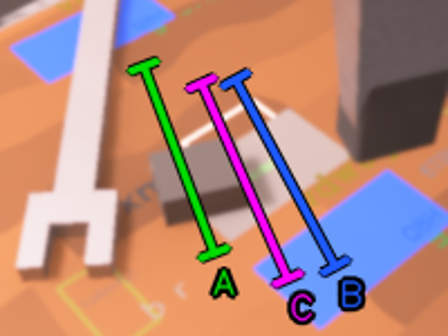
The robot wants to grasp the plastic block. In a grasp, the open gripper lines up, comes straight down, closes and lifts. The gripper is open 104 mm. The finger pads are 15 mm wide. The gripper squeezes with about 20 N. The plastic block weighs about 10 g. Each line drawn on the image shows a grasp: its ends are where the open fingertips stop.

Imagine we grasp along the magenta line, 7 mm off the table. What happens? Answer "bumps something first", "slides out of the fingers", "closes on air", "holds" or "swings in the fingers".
holds
